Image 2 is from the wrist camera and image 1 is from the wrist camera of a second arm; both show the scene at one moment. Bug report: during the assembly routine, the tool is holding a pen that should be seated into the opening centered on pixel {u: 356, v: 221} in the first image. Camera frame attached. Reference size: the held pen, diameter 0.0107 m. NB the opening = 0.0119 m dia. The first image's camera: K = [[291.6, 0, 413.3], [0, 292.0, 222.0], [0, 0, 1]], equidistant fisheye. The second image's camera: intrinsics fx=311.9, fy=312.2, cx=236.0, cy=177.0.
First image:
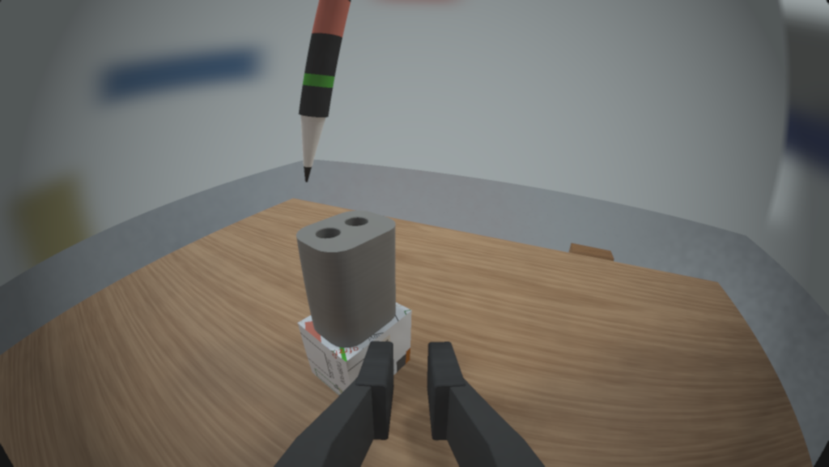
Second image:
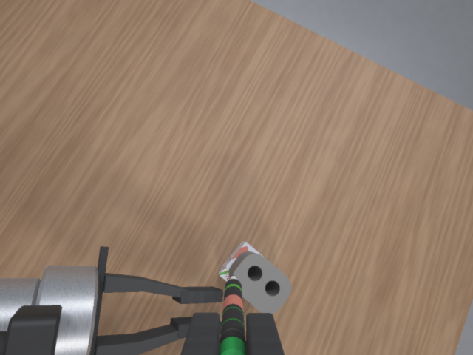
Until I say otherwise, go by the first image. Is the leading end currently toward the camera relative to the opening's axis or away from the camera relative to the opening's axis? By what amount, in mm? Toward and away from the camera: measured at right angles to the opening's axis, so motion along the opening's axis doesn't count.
toward, 29.5 mm

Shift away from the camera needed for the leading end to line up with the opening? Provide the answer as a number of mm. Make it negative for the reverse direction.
29.5

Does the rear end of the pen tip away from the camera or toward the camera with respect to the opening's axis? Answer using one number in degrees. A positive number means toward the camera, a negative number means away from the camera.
6

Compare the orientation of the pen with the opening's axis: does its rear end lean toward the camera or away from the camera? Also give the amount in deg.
toward, 6 degrees

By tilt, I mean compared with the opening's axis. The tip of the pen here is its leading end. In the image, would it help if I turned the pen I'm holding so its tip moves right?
Yes

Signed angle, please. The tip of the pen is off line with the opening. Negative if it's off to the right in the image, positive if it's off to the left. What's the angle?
9°
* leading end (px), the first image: (306, 181)
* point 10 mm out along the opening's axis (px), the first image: (355, 202)
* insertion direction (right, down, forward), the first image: [-0.03, 0.92, 0.39]
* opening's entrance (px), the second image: (272, 288)
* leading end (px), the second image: (233, 275)
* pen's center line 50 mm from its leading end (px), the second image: (233, 302)
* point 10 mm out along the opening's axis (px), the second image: (274, 290)
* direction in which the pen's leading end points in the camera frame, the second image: [-0.01, 0.02, 1.00]
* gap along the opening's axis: 29.5 mm
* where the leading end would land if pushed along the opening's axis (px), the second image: (231, 271)
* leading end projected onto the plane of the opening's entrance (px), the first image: (314, 252)

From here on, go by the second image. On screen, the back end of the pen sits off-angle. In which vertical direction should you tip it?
Up
